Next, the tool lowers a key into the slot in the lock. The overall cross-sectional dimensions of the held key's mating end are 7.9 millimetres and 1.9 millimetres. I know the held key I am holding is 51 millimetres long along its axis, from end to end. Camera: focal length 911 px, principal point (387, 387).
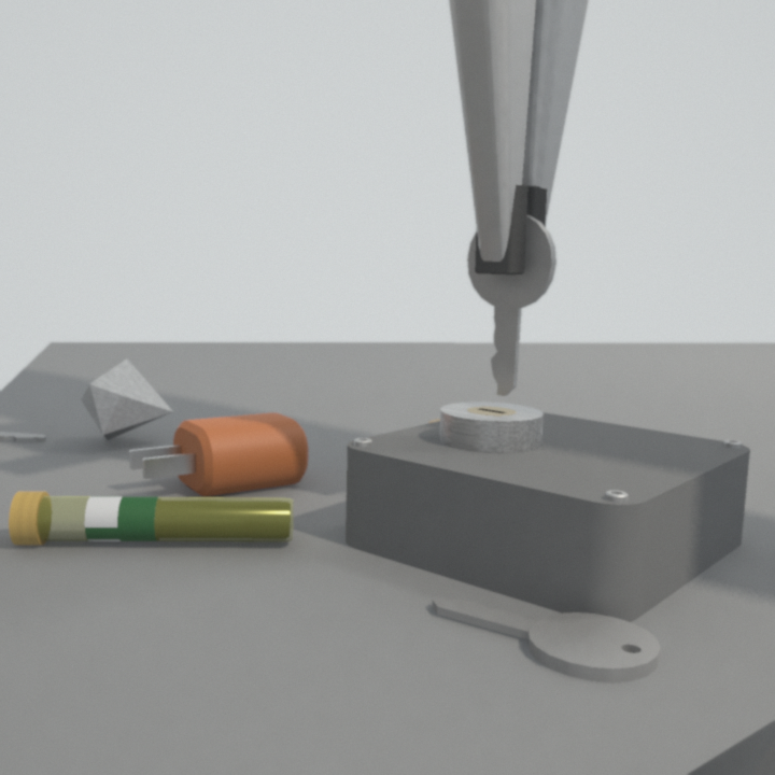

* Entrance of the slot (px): (491, 411)
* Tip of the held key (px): (502, 395)
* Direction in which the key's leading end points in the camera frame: [-0.04, 0.98, 0.17]
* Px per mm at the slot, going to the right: 3.6
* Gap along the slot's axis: 4.0 mm
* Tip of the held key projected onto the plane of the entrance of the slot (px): (501, 408)
